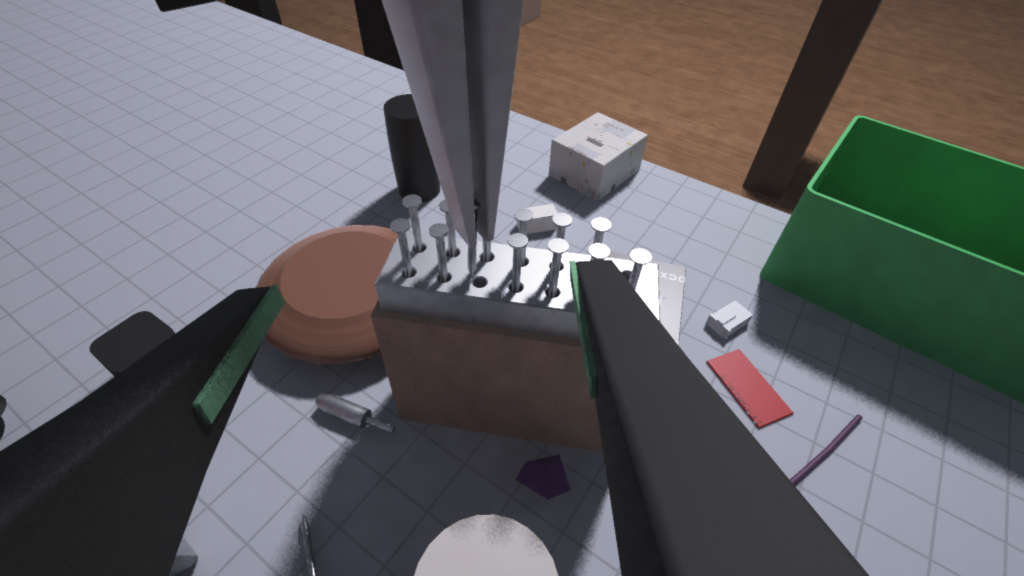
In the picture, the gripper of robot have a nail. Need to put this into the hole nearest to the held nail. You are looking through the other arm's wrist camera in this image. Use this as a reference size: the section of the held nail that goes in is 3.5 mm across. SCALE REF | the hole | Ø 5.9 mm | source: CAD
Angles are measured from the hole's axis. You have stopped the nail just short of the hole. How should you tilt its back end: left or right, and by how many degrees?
Left, 2°
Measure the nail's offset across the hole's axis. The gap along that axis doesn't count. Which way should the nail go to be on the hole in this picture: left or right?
right
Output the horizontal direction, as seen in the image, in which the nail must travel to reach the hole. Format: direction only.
right
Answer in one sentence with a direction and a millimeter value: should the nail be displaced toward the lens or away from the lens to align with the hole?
It should be displaced 1 mm toward the lens.
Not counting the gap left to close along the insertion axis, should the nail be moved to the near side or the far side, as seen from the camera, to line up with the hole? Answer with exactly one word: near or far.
near
